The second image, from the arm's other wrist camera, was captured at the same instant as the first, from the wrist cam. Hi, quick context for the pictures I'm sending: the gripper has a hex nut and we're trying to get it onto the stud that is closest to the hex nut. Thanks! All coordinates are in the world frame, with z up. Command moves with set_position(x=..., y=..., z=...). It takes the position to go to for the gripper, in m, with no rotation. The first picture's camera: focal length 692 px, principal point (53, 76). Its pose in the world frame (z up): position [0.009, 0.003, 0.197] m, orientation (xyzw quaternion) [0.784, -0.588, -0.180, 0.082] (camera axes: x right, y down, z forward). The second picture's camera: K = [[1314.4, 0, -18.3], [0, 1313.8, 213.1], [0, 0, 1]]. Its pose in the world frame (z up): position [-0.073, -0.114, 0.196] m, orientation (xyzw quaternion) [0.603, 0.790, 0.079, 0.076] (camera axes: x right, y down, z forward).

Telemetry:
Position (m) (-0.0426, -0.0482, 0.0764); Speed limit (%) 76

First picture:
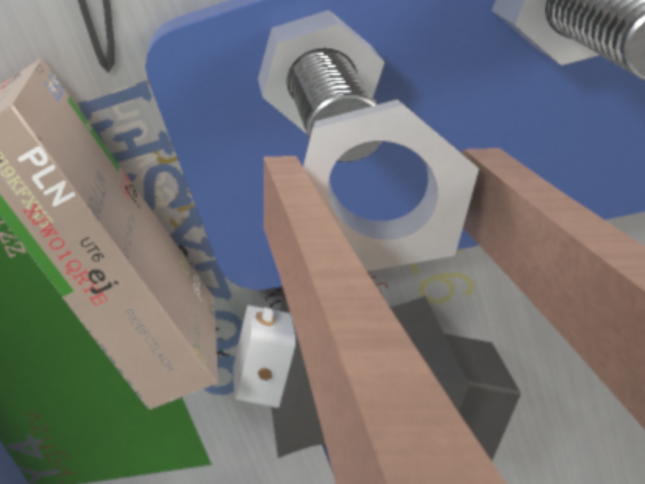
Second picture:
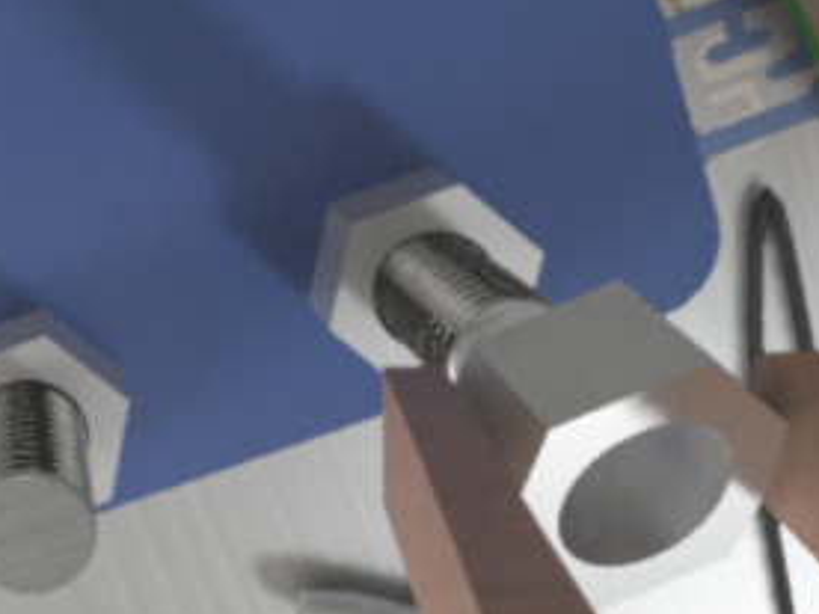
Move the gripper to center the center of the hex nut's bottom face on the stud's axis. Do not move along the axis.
set_position(x=-0.0415, y=-0.0454, z=0.0764)
